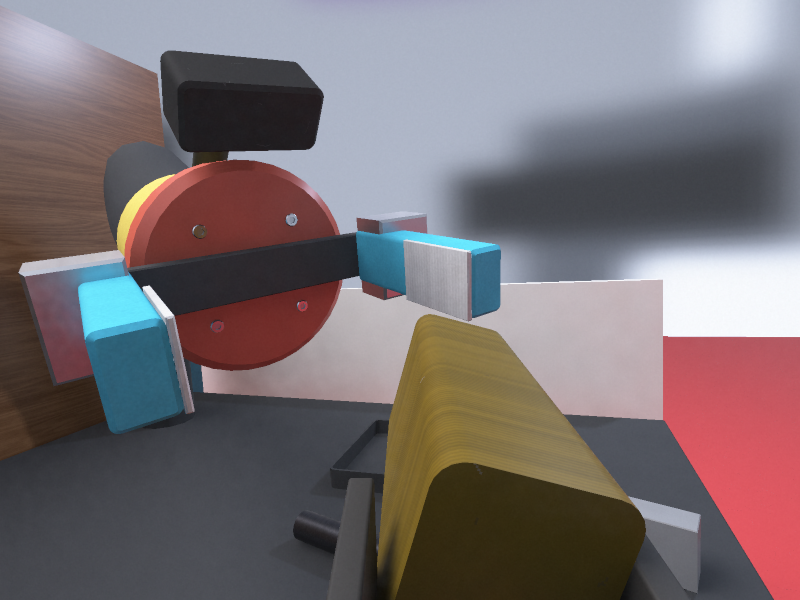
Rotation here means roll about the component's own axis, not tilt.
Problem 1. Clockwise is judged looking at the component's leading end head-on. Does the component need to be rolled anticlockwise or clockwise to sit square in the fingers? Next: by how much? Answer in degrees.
15.7° clockwise
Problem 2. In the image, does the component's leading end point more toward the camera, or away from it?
away
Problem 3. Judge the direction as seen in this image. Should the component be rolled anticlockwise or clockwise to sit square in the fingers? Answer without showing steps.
anticlockwise
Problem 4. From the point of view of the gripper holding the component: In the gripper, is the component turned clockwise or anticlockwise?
clockwise
